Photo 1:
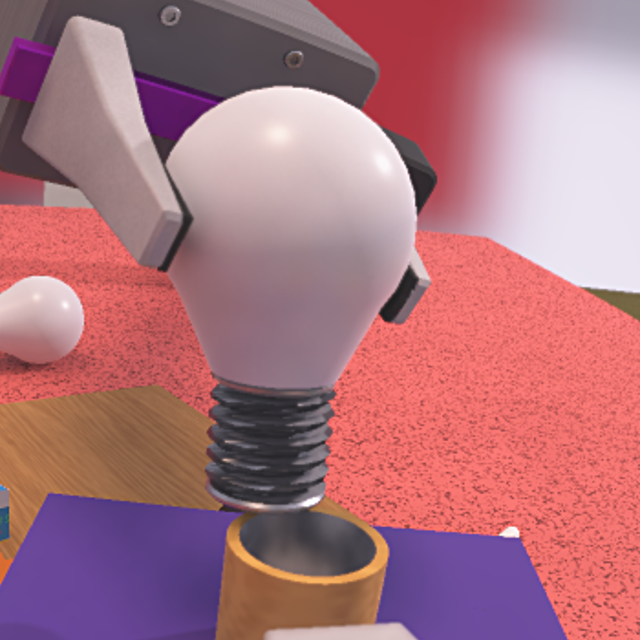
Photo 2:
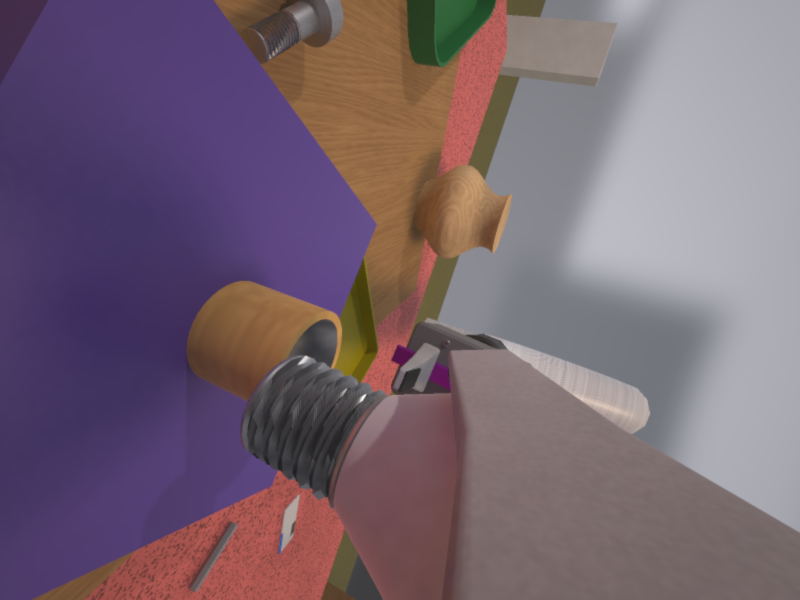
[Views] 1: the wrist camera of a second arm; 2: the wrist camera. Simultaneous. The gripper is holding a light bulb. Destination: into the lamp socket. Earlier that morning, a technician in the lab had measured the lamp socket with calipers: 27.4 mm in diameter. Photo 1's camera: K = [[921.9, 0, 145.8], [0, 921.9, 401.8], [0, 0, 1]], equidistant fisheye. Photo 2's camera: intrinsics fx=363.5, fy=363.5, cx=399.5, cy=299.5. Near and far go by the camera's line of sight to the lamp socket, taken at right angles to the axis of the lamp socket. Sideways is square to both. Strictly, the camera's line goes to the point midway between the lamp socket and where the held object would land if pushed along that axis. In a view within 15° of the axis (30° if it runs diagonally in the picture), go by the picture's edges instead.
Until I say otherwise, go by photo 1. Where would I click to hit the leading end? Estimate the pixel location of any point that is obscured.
(264, 492)

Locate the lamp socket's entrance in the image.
(308, 541)

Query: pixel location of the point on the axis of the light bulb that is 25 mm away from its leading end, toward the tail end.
(274, 376)

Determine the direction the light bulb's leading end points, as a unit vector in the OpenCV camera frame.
[-0.04, 0.96, 0.28]

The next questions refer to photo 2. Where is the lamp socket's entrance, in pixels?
(311, 364)

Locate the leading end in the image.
(280, 401)

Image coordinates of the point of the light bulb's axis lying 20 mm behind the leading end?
(347, 439)

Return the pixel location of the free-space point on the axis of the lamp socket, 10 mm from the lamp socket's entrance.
(341, 377)

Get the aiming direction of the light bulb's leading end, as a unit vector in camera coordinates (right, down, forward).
[-0.87, -0.31, 0.37]

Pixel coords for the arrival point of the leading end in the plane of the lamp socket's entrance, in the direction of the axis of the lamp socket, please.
(270, 397)

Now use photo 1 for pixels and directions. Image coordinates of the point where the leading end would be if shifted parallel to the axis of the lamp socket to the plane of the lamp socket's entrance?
(263, 505)

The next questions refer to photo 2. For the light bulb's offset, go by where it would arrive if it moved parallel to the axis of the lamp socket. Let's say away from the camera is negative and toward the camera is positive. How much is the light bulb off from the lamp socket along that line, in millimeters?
+11.9 mm

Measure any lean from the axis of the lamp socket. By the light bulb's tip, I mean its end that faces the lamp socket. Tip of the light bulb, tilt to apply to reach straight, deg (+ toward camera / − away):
4°

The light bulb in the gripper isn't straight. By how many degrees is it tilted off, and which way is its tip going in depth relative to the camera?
4°, tip away from the camera

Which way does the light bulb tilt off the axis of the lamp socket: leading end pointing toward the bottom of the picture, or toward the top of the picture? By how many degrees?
2° up

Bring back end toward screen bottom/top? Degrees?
Toward screen top, 2°

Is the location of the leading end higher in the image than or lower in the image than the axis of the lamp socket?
Lower

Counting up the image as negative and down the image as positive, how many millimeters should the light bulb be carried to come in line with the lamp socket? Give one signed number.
-11.8 mm

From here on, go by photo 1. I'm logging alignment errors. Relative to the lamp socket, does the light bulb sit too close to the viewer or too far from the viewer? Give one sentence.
It sits too far from the viewer.

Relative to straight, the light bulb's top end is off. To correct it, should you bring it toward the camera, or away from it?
toward

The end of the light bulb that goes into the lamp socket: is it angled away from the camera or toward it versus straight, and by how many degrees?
Toward the camera, 4°
